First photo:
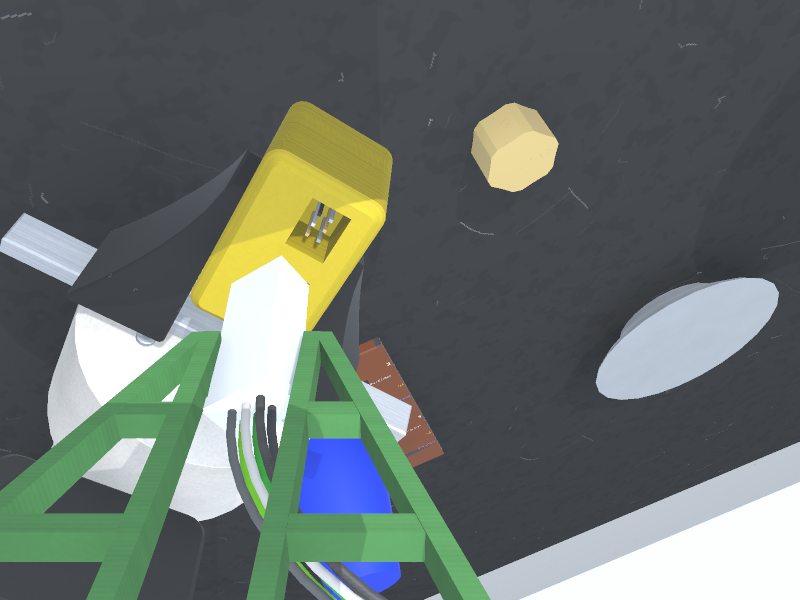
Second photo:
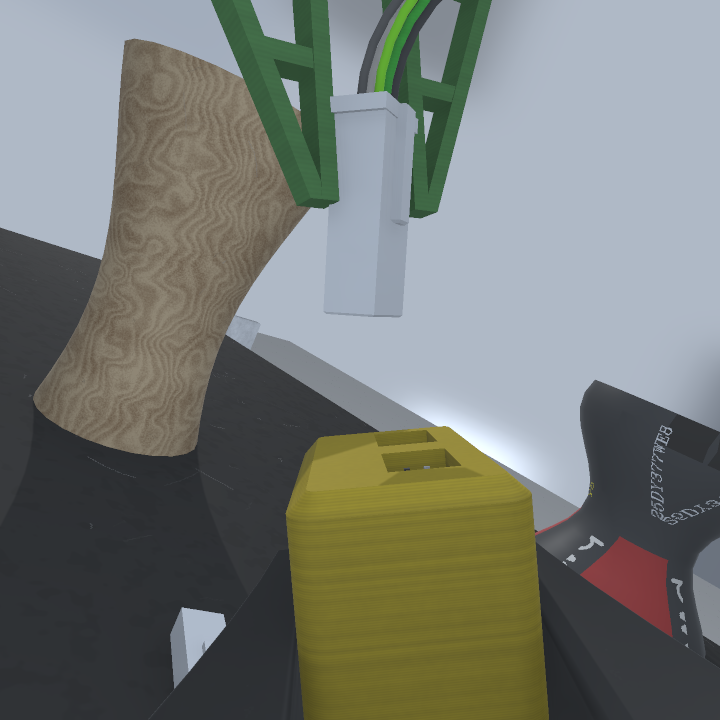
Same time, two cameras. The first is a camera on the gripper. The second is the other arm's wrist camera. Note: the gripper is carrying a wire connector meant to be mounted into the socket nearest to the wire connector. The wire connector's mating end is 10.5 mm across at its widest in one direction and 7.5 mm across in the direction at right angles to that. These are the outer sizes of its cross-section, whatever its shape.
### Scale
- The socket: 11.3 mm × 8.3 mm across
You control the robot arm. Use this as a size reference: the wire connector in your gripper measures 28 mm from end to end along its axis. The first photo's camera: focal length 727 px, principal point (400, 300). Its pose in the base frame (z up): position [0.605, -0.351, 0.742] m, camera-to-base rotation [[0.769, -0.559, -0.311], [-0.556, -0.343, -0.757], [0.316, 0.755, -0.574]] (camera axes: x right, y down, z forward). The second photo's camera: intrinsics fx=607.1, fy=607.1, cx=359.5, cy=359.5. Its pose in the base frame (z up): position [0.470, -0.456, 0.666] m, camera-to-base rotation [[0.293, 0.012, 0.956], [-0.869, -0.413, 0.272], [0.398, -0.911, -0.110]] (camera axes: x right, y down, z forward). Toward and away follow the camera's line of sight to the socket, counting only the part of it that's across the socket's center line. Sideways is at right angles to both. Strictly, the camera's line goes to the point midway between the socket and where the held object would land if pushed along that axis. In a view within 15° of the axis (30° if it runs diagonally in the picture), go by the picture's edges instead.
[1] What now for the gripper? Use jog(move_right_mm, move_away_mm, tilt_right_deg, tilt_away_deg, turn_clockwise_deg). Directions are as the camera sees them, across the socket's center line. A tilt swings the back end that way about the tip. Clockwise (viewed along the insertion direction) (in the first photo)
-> jog(5.1, -2.5, -7, -5, -26)

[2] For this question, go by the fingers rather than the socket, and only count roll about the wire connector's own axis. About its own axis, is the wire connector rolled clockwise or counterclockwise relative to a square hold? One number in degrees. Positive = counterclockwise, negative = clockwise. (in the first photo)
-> 32

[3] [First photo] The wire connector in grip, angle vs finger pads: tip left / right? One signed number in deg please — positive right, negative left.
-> -3
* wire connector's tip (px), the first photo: (270, 283)
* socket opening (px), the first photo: (317, 231)
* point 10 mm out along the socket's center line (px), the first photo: (310, 257)
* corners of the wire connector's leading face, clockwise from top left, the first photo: (231, 282), (281, 254), (309, 284), (260, 310)
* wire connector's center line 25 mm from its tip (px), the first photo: (254, 392)
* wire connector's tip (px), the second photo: (364, 315)
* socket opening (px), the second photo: (403, 437)
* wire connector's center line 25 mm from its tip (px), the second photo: (374, 133)
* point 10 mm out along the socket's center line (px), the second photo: (398, 370)
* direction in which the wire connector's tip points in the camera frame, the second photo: [-0.06, 0.99, 0.09]
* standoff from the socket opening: 18.3 mm
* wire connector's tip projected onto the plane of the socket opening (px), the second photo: (375, 444)
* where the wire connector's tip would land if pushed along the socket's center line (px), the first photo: (288, 233)
